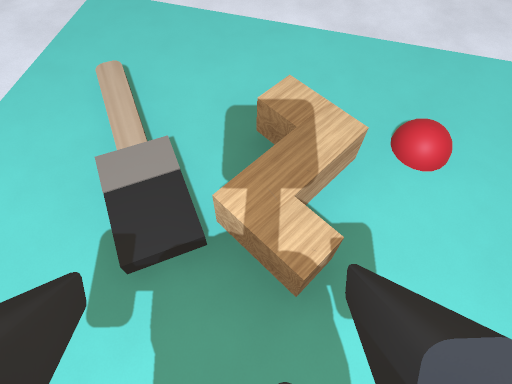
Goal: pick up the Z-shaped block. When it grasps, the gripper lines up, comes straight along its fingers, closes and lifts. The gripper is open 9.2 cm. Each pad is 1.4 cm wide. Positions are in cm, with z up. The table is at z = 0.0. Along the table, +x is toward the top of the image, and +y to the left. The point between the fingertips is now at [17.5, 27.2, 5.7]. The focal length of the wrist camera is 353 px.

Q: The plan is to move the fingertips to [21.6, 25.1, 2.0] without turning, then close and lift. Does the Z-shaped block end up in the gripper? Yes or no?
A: Yes
